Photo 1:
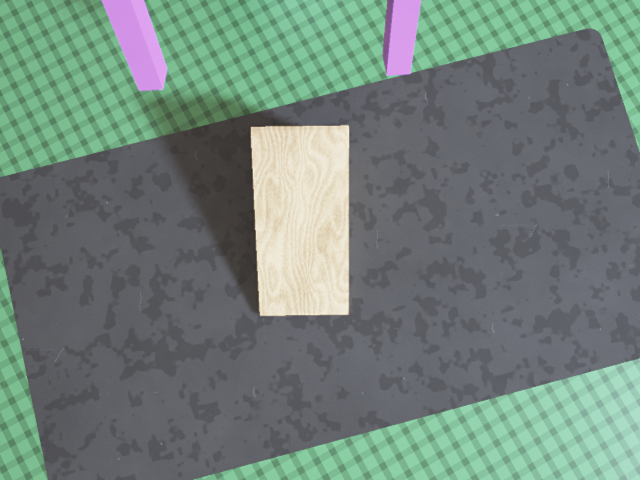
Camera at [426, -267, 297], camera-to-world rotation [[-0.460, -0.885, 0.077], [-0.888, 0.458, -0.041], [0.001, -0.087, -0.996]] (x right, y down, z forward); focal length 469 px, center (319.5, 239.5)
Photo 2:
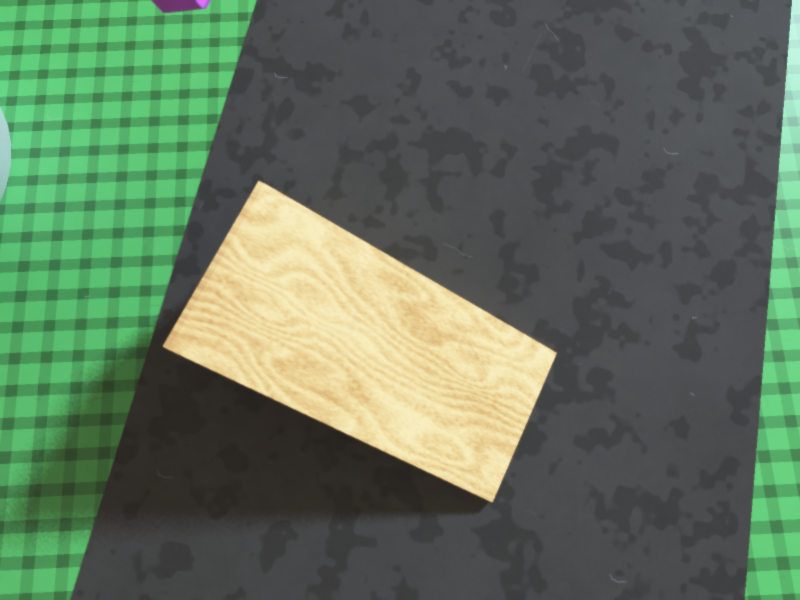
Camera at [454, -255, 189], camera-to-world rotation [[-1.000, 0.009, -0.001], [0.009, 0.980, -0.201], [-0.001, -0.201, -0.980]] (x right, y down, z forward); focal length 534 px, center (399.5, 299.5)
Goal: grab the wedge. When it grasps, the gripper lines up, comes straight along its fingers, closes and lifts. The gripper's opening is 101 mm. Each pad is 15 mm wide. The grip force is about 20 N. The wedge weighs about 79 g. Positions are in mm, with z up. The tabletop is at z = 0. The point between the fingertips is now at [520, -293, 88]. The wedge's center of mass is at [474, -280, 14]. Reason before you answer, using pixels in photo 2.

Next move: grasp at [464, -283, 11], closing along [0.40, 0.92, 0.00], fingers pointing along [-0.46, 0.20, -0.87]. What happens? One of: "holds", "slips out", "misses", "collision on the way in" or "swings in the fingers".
Open fingertips: [306, 468] and [427, 195]
Their height above the table: 11 mm
Way in: clear.
The fingers overlap it by 30 mm from their tips.
Width at the pads: 54 mm
Once gripped, the pads press on it head-on.
Weight: about 79 g
Center of mass: [340, 332]
The pads can hold that.
Answer: holds
